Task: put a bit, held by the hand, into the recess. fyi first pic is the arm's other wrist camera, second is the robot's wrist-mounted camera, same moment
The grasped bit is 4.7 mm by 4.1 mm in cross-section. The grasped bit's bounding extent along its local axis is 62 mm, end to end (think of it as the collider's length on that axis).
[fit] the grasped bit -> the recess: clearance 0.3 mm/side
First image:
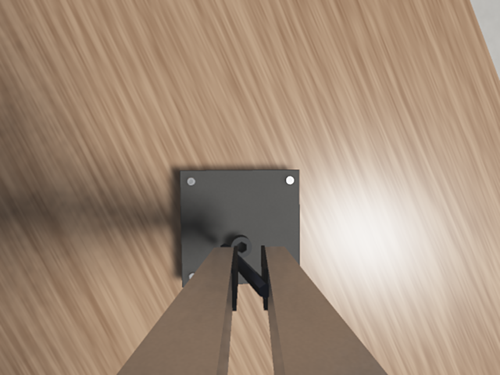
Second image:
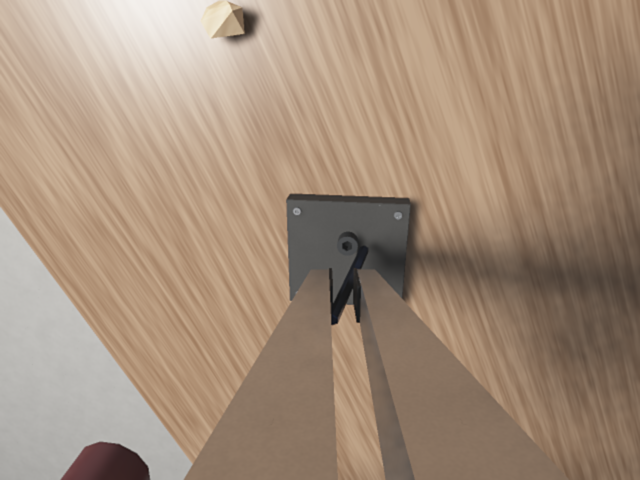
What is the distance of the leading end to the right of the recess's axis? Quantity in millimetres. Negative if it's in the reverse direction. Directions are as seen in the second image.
8.4
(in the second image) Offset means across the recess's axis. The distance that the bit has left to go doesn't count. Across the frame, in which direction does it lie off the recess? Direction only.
right
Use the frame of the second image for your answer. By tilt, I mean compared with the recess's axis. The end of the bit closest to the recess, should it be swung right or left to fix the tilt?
It should be swung left.
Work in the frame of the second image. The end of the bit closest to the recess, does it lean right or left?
It leans right.
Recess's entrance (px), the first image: (241, 247)
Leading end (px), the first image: (224, 247)
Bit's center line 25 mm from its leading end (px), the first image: (236, 260)
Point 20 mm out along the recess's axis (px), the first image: (246, 257)
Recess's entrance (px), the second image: (347, 246)
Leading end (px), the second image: (364, 249)
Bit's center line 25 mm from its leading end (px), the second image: (353, 272)
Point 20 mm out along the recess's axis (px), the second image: (344, 264)
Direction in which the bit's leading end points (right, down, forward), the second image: [0.26, -0.39, 0.88]
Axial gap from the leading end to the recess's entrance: 1.6 mm
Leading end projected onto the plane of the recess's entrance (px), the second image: (364, 248)
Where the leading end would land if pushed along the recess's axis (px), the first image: (224, 247)
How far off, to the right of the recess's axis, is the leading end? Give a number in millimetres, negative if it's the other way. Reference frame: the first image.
-8.4
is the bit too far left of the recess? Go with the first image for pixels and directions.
yes
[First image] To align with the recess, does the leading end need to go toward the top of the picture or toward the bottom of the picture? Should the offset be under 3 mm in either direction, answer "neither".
neither
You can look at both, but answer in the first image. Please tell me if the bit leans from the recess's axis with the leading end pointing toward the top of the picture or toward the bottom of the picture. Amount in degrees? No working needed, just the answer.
0°
